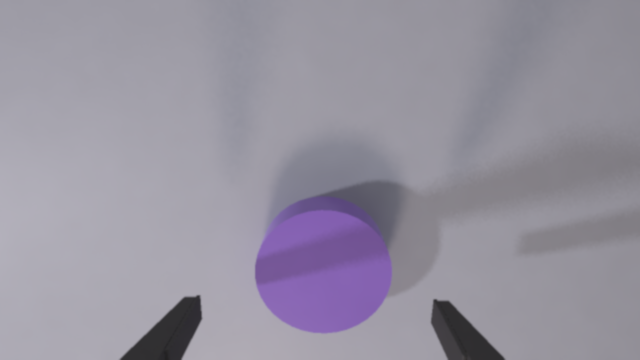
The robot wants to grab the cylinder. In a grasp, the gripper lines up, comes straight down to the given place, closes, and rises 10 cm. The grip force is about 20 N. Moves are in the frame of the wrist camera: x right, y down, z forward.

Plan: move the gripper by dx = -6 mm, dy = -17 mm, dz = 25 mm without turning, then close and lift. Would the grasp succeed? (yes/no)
yes

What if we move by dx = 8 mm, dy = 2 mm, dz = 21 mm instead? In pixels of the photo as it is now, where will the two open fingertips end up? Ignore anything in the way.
[232, 296] and [435, 299]

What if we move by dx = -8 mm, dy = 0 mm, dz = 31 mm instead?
[205, 286] and [397, 289]

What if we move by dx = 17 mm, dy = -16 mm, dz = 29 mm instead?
[252, 256] and [447, 259]
